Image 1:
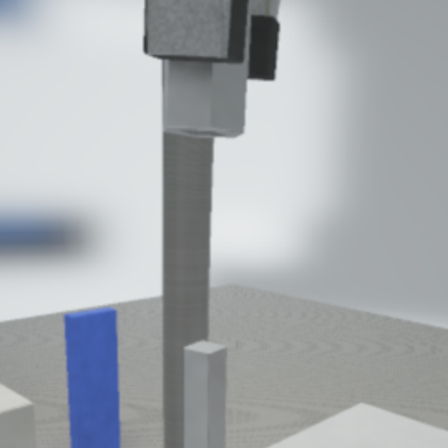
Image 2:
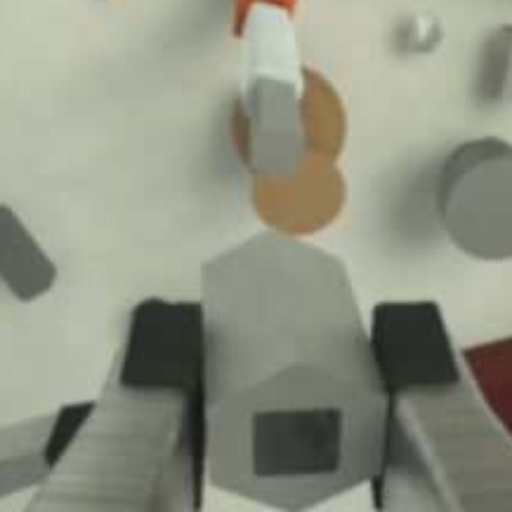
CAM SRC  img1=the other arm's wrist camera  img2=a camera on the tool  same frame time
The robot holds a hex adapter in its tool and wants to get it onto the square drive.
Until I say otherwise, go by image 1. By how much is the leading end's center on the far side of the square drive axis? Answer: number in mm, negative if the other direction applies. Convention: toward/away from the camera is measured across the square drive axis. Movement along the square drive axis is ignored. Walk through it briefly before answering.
Image 1: leading end at [202, 133], square drive at [205, 347]
Image 2: leading end at [271, 296], square drive at [277, 153]
Let g be the gap along the axis, d the offset away from image 1's camera, and s the offset to the right in image 1
s ≈ -1.2 mm
In image 1 it looks 56.9 mm out along the axis: 0.96 g + 0.29 d = 56.9
In image 2 it looks -2.8 mm across the axis (right is positive): 0.96 d + 0.28 s = -2.8
Solving: g = 60.0 mm, d = -2.6 mm
=> -2.6
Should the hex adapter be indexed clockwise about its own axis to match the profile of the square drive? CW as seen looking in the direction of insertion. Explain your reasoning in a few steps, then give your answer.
Across its leading end, its midline runs from [165, 132] to [242, 134]
Matched to the square drive, that would run from [170, 133] to [237, 132]
So it's rolled about 15° counterclockwise
=> yes
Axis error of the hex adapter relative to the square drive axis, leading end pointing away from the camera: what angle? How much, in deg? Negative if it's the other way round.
-3
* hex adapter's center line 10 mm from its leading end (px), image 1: [204, 93]
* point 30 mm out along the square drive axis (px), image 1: [206, 245]
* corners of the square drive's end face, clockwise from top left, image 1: [182, 348], [202, 340], [228, 346], [209, 353]
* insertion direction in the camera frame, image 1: [-0.03, 0.97, 0.24]
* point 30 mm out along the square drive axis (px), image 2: [283, 212]
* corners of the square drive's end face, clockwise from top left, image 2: [261, 126], [305, 137], [293, 178], [249, 168]
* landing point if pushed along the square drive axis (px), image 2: [264, 152]
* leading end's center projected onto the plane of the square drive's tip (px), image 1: [201, 349]
